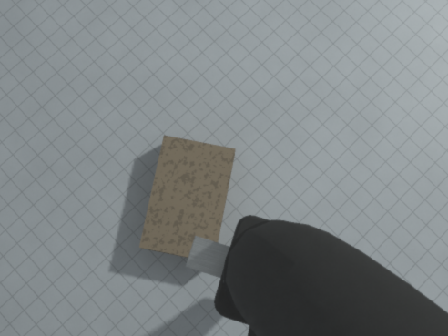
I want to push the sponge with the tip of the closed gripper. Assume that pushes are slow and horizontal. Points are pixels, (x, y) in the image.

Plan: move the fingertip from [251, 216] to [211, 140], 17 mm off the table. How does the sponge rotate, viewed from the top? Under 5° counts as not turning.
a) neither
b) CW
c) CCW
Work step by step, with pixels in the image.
In the image, it goes mostly up.
The center of mass is at [188, 199].
The push's line passes right of the center of mass.
Pushing up, right of the center of mass, turns it counterclockwise.
Answer: c
